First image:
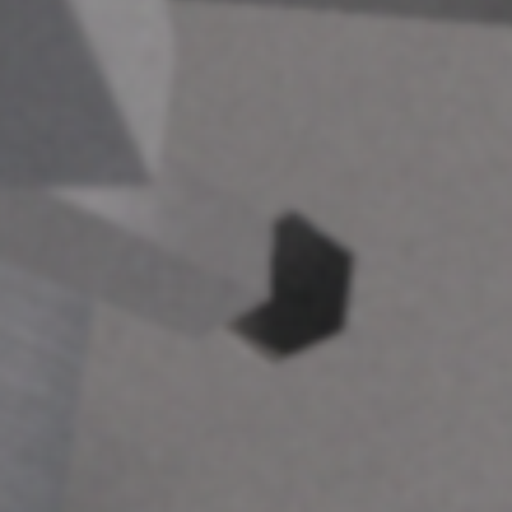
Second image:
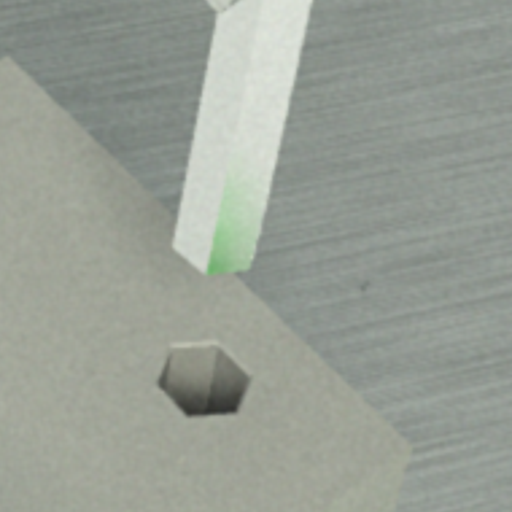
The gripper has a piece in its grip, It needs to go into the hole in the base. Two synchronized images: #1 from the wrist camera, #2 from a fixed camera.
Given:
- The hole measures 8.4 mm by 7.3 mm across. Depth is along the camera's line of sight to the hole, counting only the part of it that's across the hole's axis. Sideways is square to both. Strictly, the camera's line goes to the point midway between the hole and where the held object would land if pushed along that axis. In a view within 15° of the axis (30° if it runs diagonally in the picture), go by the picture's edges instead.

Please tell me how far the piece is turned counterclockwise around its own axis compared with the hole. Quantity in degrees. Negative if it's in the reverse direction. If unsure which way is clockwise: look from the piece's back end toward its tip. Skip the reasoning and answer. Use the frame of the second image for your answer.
+5
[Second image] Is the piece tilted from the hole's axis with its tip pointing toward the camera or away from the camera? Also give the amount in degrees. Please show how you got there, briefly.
Tip at (215, 242)
20 mm back along its center line: (251, 70)
If it were straight, that would be at (245, 74)
The difference has a component of 5.4 px away from the camera
At about 8.97 px/mm, that's 5.4 / 8.97 = 0.6 mm
Its back end leans asin(0.6 / 20) = 2° that way, so its tip points toward the camera
Answer: Toward, 2°
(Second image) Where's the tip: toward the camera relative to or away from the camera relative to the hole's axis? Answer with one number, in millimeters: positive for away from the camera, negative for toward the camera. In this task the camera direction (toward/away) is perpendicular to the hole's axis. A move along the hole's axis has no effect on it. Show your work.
The second image: tip at (215, 242), hole at (203, 378)
The first image: tip at (202, 259), hole at (281, 288)
Let g be the gap along the axis, d the offset away from the second image's camera, and s the offset to the right in the second image
s ≈ -1.0 mm
In the second image it looks 11.1 mm out along the axis: 0.61 g + 0.79 d = 11.1
In the first image it looks 0.8 mm across the axis (down is positive): 0.91 d - 0.41 s = 0.8
Solving: g = 17.6 mm, d = 0.4 mm
Answer: +0.4
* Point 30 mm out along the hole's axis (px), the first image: (121, 191)
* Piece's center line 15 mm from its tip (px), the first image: (95, 205)
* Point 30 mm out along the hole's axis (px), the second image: (245, 146)
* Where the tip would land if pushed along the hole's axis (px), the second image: (192, 372)
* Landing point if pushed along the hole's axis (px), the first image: (285, 307)
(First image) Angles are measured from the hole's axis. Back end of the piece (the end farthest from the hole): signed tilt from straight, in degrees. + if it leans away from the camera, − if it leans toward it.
2°
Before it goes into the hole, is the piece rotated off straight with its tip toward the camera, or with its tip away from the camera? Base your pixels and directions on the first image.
It's rotated with its tip toward the camera.
